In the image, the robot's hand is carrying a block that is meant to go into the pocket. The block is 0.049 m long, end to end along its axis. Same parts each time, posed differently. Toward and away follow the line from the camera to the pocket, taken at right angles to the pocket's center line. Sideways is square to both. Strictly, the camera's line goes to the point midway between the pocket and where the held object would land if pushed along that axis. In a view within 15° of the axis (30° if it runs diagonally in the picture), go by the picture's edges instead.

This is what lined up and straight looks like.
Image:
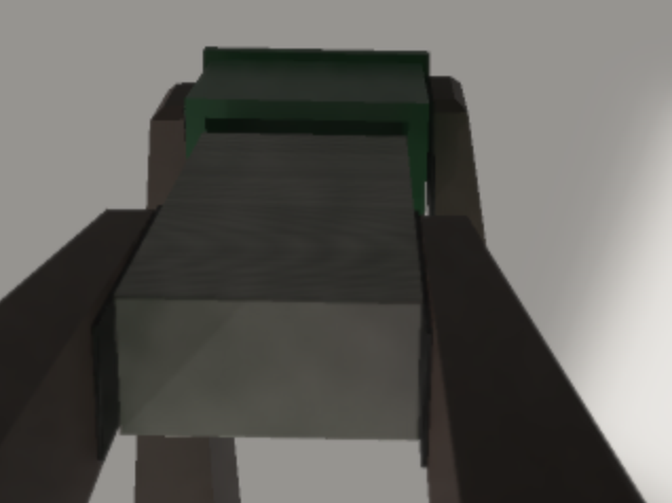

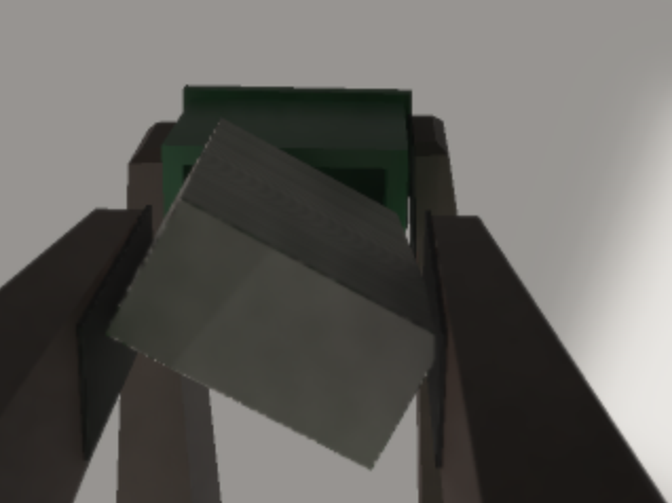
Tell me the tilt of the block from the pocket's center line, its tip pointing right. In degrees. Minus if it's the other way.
-2
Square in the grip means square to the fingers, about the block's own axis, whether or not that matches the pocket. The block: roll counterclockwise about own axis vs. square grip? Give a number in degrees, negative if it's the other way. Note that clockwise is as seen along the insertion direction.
-29
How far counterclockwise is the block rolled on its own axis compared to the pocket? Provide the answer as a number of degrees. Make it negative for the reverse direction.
-29
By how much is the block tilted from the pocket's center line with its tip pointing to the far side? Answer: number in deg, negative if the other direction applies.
+10
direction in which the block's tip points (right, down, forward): [-0.08, -0.07, 0.99]

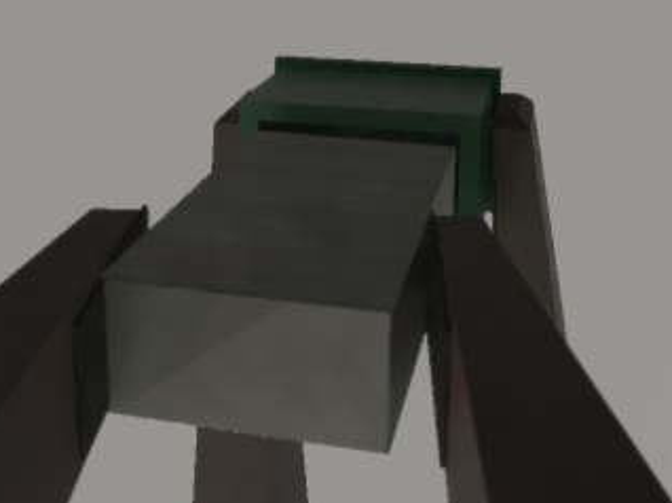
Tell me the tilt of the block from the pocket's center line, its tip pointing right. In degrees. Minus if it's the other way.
+1
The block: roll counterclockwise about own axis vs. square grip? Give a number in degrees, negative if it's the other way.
0
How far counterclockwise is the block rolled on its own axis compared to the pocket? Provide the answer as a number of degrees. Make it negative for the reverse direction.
0
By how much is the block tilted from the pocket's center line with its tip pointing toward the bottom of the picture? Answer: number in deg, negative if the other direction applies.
-2
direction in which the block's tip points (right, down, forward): [0.21, -0.21, 0.96]

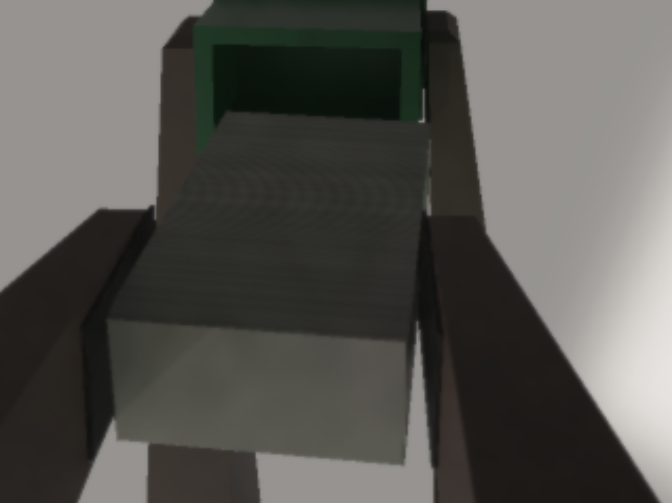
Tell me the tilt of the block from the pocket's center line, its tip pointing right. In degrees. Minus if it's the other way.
+3
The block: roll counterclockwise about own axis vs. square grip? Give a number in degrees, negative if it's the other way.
0
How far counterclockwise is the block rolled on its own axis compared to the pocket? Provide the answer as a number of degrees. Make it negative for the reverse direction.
0
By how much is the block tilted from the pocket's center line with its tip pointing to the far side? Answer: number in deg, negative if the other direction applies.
-6
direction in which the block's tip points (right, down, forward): [0.10, -0.34, 0.94]

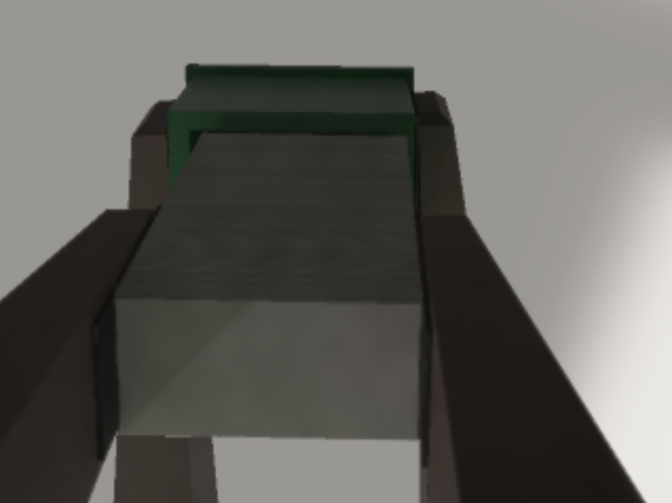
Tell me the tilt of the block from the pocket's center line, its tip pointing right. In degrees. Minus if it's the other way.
+1
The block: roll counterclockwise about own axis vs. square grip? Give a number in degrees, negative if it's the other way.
0
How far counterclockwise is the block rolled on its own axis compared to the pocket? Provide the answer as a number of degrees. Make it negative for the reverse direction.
0
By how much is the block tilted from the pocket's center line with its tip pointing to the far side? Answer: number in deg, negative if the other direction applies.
-3
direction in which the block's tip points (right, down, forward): [0.00, -0.23, 0.97]

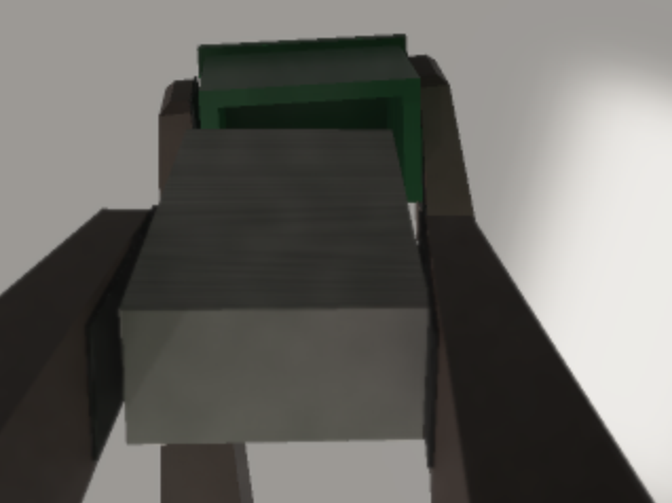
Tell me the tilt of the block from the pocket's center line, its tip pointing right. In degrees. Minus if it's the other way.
+4
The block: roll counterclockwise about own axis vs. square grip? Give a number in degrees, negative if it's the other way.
0
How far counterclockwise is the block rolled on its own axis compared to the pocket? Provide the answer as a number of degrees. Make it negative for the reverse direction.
-3
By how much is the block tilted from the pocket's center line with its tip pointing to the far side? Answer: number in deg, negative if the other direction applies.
-2
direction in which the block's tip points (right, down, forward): [-0.06, -0.26, 0.96]

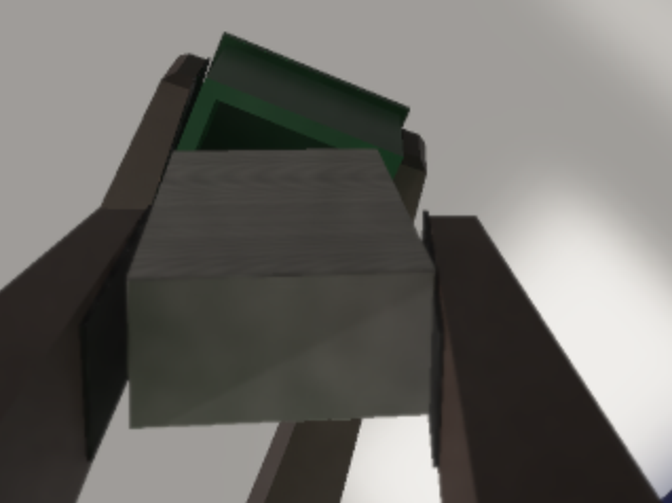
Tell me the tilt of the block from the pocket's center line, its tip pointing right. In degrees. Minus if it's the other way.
-5
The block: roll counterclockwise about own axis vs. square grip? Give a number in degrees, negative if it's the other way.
0
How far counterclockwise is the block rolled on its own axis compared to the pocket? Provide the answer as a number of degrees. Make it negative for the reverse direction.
+22
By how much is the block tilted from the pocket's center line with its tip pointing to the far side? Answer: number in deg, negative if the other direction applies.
+7
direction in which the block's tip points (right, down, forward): [-0.11, -0.13, 0.98]

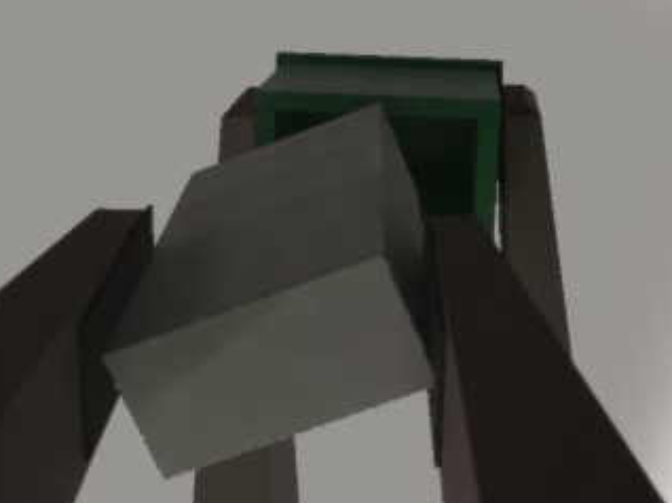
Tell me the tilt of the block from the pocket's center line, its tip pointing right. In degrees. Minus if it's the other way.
-6
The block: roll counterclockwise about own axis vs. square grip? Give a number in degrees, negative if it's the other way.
+23
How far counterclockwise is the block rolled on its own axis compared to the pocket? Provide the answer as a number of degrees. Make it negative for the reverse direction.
+23
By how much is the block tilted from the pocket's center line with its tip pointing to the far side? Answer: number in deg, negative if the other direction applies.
-2
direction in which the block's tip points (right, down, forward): [0.00, -0.23, 0.97]
